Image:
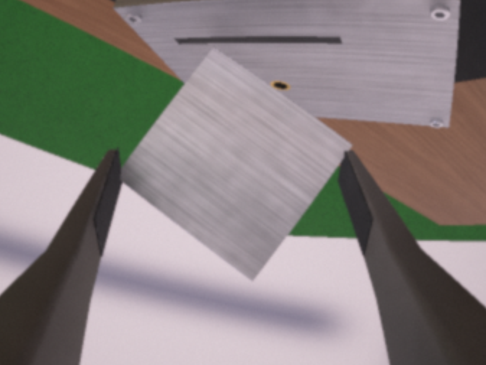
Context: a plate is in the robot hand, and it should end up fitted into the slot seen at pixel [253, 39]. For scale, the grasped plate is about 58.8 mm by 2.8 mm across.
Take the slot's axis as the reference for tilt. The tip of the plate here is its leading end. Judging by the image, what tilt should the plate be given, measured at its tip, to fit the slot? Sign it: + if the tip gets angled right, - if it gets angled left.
-25°

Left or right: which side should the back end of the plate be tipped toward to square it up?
Right

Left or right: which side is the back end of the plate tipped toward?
Left

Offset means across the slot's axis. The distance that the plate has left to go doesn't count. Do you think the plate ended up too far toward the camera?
No

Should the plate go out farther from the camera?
No

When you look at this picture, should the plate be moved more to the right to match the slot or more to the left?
left

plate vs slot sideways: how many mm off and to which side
13.4 mm, right

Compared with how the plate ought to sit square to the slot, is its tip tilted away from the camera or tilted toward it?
Toward it

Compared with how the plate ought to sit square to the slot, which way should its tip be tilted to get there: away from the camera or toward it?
Away from the camera

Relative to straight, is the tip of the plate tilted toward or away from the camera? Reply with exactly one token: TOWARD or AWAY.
TOWARD
